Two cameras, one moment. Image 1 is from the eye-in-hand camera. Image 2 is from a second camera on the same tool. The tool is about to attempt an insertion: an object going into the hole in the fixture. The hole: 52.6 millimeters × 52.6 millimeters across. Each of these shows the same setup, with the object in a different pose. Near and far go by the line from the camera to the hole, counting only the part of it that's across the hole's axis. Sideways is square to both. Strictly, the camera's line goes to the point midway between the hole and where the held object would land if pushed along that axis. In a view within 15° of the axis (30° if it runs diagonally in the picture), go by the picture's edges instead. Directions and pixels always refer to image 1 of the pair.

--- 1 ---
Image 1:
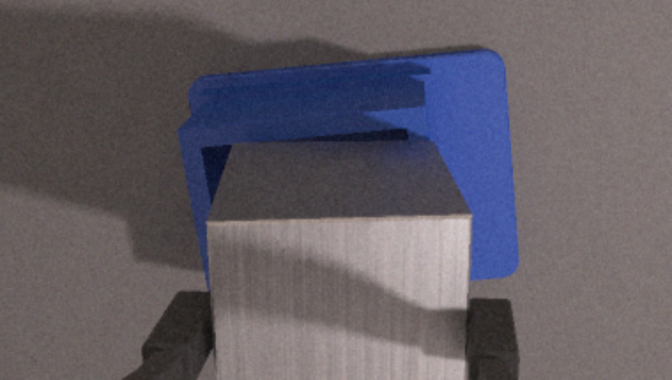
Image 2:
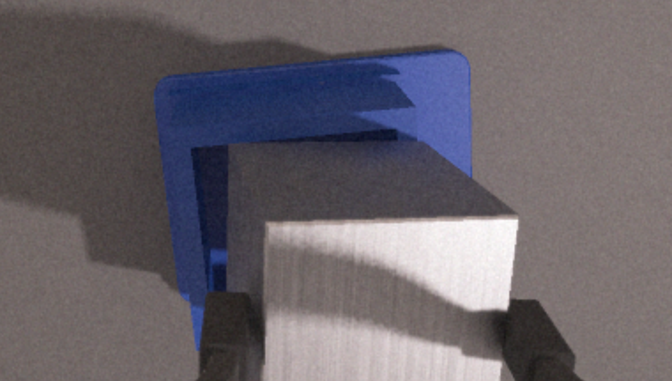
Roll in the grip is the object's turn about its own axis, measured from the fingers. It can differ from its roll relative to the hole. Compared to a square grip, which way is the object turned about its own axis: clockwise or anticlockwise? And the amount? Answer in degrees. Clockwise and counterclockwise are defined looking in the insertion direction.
0°

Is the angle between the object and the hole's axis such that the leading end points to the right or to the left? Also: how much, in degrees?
Left, 6°

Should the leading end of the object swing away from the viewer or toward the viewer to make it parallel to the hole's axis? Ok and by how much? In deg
Toward, 3°

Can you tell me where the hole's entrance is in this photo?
[318, 233]

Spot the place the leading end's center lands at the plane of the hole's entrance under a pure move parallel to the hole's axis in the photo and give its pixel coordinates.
[337, 228]

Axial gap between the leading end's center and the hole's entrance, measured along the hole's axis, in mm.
3.7 mm

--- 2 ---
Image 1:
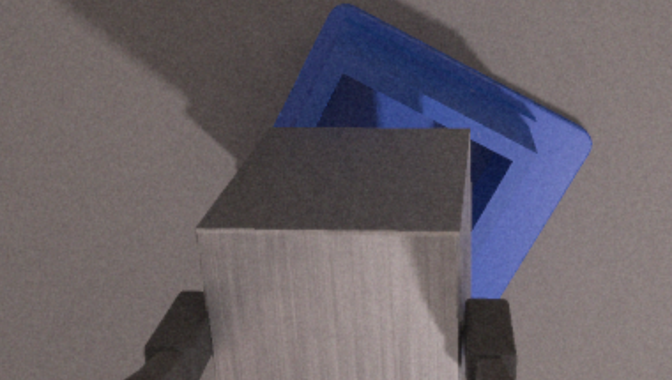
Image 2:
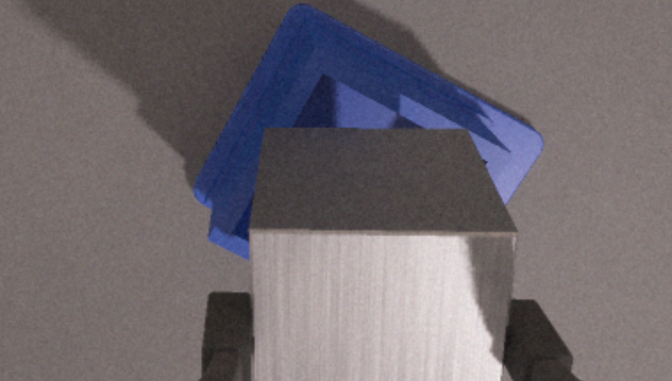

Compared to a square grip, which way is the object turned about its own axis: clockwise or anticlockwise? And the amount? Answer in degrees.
Anticlockwise, 3°

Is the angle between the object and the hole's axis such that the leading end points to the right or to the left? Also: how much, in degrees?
Right, 3°

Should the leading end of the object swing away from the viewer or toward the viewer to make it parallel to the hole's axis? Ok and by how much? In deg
Away, 5°

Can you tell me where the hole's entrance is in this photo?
[385, 197]

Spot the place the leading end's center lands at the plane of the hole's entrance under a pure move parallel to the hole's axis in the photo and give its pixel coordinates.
[380, 189]

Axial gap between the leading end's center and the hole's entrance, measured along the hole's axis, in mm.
20.7 mm

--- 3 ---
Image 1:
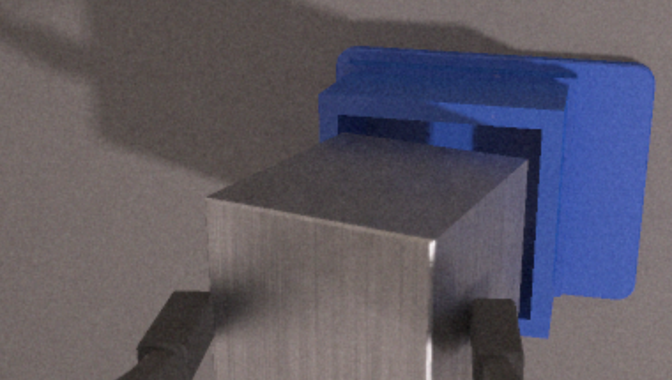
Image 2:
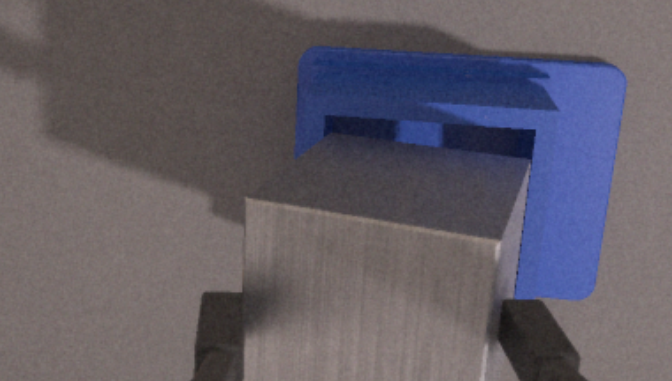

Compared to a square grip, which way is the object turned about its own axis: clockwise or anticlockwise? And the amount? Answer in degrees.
0°

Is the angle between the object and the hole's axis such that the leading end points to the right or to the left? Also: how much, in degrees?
Right, 12°

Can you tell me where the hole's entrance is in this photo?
[435, 218]

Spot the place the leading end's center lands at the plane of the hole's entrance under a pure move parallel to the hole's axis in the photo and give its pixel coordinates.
[435, 227]

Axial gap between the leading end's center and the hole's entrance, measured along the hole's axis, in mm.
6.8 mm

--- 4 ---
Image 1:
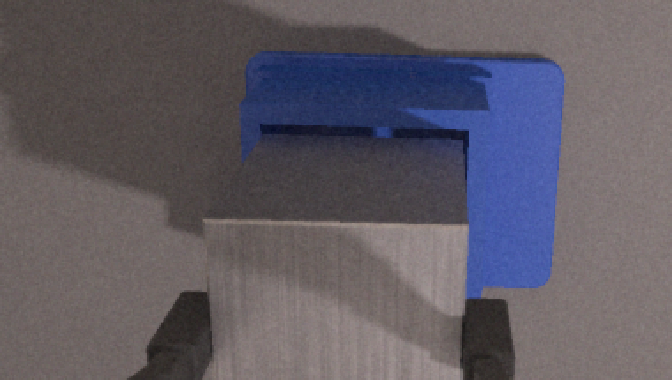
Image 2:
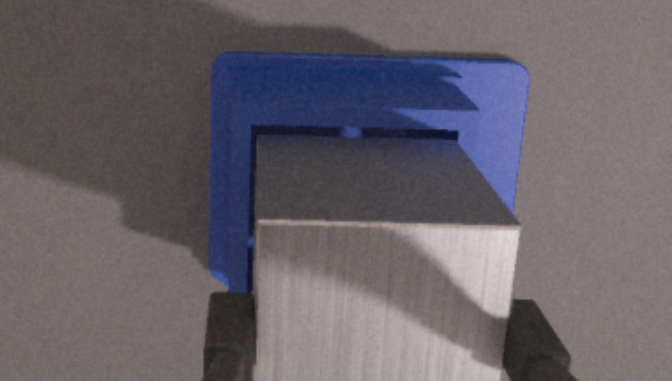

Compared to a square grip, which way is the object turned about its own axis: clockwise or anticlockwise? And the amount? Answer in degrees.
0°

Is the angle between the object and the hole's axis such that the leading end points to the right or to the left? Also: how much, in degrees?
0°

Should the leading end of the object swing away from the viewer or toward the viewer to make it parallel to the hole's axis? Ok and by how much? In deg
0°

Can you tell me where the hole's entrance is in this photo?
[364, 223]

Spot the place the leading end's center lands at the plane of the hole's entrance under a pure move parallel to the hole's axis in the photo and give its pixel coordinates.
[364, 223]

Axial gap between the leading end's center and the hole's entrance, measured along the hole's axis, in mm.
2.9 mm
